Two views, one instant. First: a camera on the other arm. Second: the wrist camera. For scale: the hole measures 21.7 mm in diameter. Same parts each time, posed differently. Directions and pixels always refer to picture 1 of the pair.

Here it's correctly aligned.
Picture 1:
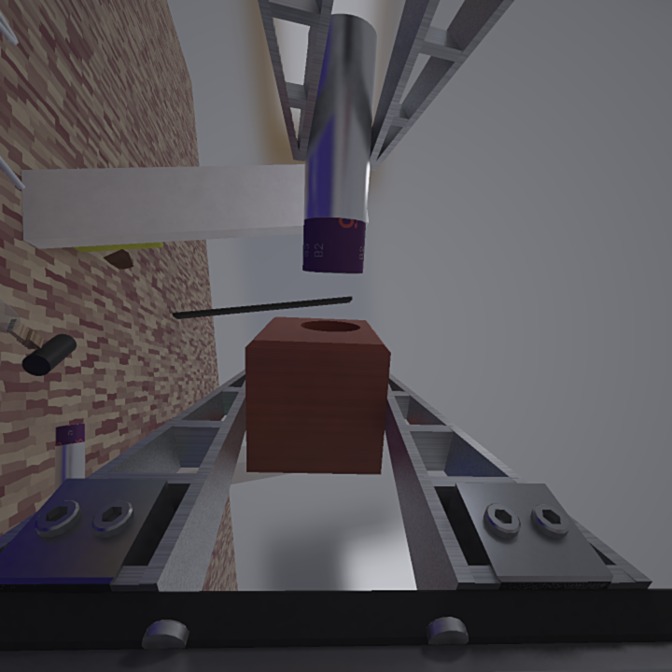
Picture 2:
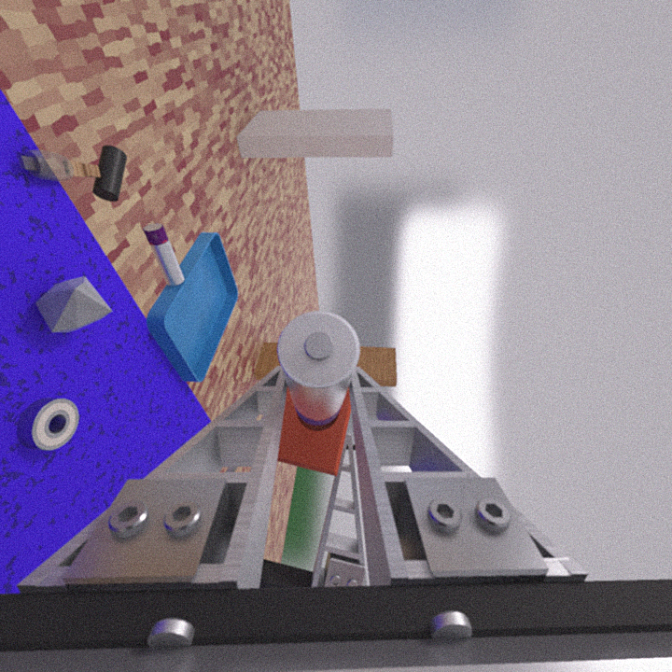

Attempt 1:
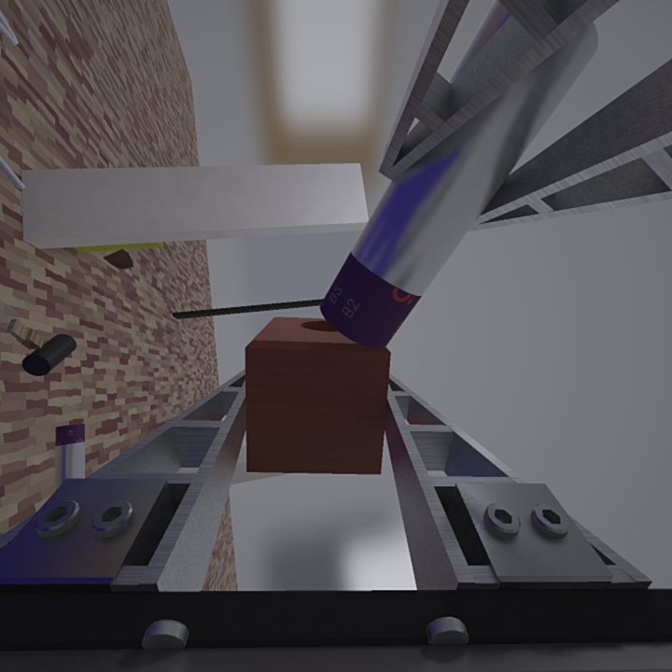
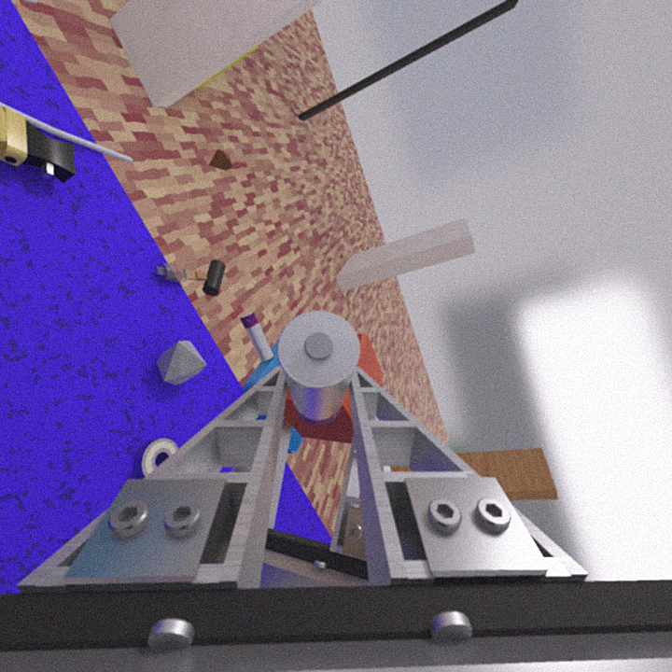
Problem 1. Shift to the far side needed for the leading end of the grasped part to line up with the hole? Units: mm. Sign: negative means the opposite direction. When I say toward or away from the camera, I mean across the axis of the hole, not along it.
28.6
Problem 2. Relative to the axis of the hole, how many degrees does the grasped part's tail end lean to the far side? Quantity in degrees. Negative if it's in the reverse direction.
-14
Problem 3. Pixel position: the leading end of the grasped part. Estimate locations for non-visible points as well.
x=353, y=325
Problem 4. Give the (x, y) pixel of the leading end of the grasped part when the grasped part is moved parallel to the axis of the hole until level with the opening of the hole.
x=352, y=345

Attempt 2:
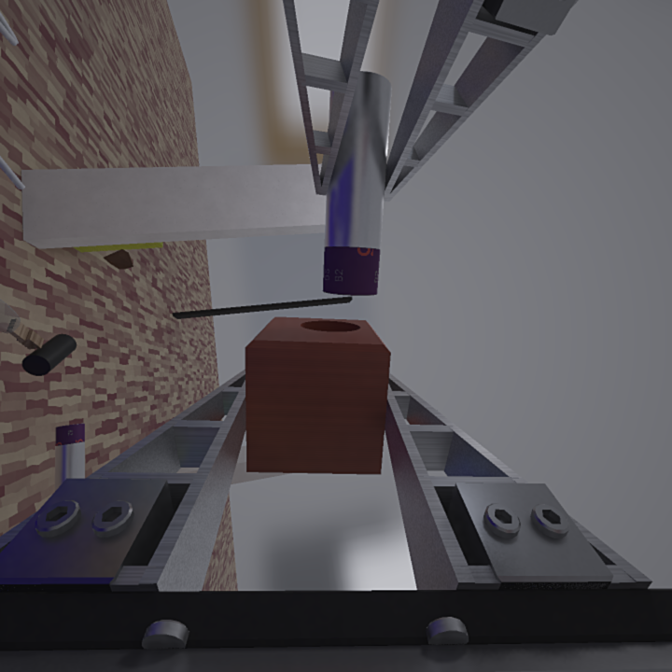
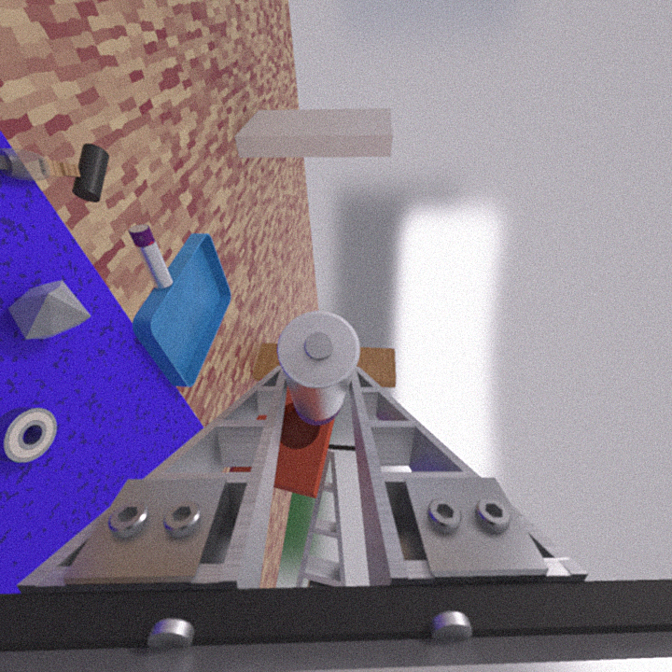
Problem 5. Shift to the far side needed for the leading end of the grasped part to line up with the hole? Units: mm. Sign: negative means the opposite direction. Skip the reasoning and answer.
-11.2
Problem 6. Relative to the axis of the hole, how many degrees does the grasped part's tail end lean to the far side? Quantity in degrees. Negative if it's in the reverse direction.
0
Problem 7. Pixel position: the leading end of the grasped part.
x=349, y=293
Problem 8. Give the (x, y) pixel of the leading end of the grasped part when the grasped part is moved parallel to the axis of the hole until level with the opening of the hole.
x=348, y=321

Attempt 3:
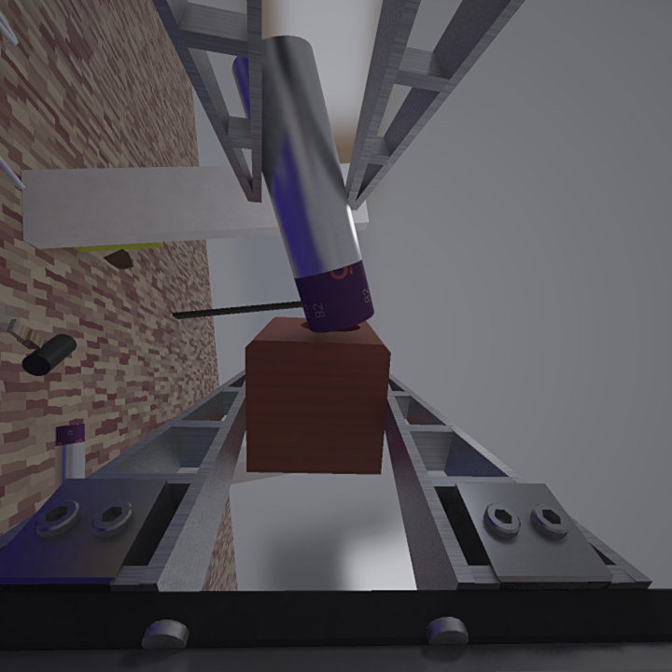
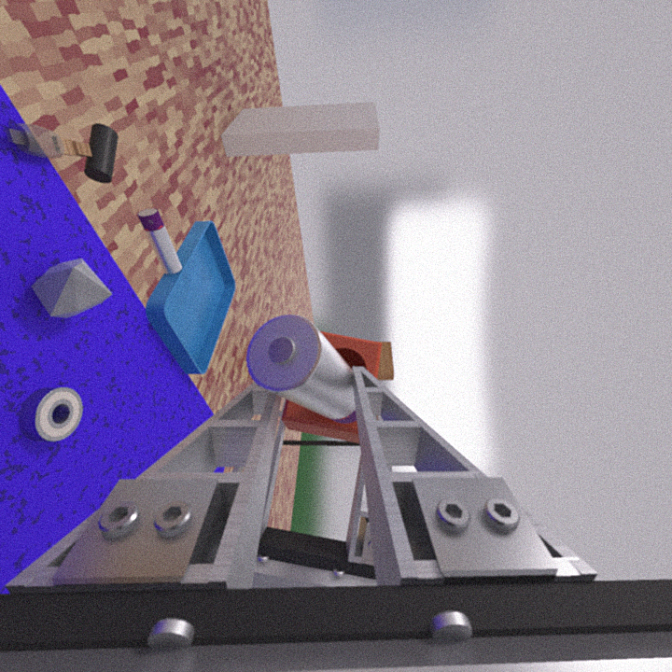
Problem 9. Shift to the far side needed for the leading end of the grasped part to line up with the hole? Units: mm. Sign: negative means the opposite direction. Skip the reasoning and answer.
15.0
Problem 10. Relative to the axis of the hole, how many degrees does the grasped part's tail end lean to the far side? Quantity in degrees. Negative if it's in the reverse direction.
-5
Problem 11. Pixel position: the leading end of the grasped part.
x=341, y=320
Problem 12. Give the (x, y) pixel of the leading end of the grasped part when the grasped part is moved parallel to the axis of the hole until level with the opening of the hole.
x=341, y=334
